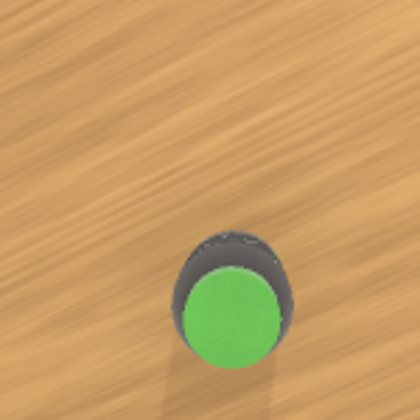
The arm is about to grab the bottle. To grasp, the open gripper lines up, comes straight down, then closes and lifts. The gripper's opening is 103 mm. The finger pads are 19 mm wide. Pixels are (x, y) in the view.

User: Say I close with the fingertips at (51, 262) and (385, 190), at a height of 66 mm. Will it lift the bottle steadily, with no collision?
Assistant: No
